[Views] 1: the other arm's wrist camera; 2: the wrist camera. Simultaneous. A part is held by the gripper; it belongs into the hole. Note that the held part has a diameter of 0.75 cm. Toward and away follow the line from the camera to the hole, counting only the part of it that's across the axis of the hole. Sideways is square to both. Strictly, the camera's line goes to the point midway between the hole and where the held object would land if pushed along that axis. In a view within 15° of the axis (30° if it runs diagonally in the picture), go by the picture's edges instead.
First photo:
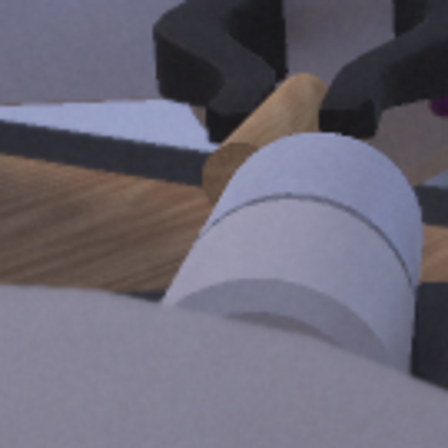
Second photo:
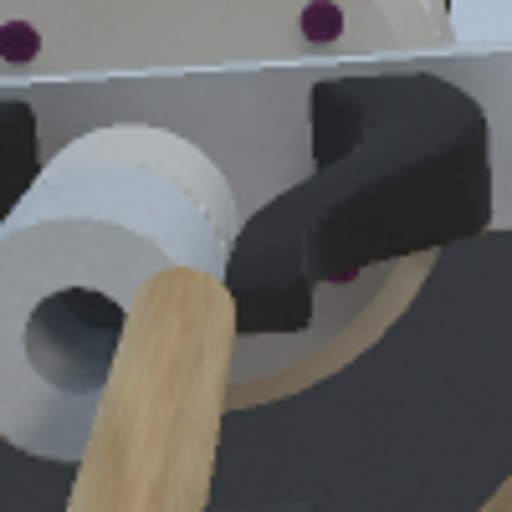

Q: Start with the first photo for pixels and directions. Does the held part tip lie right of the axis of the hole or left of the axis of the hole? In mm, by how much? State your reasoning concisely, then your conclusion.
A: Leading end at (239, 179), hole at (320, 230)
Gap along the axis ≈ 8.0 mm
Pushed straight in, it lands at (227, 202)
Its miss has a component of 96.9 px left
Scale that way ≈ 10.73 px/mm
Offset = 96.9 / 10.73 = 9.0 mm
Answer: 9.0 mm left

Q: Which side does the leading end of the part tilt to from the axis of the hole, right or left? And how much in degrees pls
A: 2 degrees left

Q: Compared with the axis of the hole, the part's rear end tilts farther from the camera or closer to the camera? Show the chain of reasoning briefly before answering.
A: Leading end at (239, 179)
50 mm back along its center line: (299, 106)
If it were straight, that would be at (295, 76)
The difference has a component of 25.7 px farther from the camera
At about 7.45 px/mm, that's 25.7 / 7.45 = 3.4 mm
Its rear end leans asin(3.4 / 50) = 4° that way, so its leading end points closer to the camera
Answer: farther

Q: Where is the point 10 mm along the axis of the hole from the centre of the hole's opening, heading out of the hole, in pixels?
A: (329, 200)

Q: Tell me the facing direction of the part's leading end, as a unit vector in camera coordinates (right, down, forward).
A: [-0.04, 0.18, -0.98]

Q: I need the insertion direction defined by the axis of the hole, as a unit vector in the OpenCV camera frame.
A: [-0.03, 0.26, -0.97]

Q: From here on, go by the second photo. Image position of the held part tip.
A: (183, 318)

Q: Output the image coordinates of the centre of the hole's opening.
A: (78, 340)

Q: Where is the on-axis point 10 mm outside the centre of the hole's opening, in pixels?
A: (61, 375)

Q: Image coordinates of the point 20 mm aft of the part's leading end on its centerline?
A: (159, 419)

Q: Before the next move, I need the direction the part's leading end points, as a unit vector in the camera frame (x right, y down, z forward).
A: [-0.01, -0.30, 0.95]

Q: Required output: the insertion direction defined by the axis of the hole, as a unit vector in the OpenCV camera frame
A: [-0.01, -0.23, 0.97]

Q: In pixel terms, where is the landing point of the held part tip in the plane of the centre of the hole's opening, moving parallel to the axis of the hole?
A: (191, 292)
